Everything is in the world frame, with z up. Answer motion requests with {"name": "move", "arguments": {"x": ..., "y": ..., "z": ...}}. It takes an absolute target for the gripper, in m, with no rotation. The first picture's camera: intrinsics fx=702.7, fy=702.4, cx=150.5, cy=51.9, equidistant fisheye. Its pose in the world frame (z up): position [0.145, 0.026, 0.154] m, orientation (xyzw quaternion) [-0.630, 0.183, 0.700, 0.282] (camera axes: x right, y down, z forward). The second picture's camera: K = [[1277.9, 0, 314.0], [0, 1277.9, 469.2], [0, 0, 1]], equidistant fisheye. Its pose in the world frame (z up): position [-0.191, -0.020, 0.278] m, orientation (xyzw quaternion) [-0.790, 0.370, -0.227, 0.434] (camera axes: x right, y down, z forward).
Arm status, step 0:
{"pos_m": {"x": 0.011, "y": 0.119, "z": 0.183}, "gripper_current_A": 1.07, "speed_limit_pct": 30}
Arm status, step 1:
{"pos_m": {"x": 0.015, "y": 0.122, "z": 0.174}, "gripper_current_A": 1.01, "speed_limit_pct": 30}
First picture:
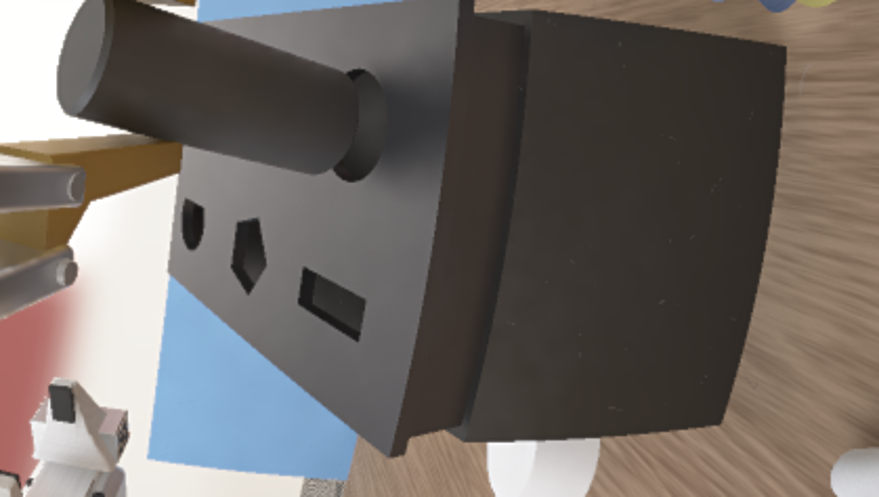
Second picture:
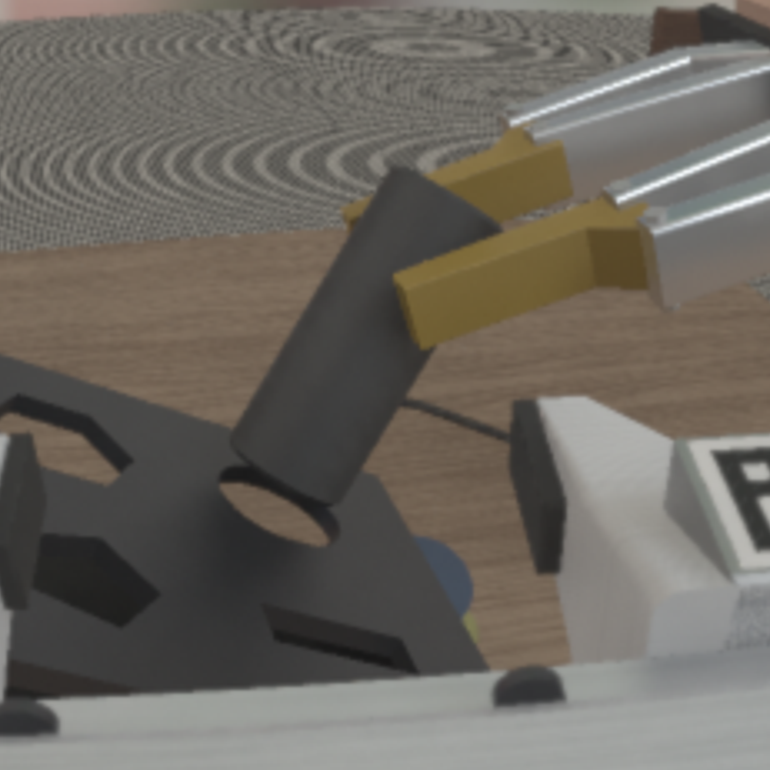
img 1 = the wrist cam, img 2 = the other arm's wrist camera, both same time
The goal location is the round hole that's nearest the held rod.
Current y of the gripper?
0.122 m
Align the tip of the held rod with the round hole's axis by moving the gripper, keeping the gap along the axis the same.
{"name": "move", "arguments": {"x": 0.017, "y": 0.120, "z": 0.173}}
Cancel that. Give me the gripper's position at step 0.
{"x": 0.011, "y": 0.119, "z": 0.183}
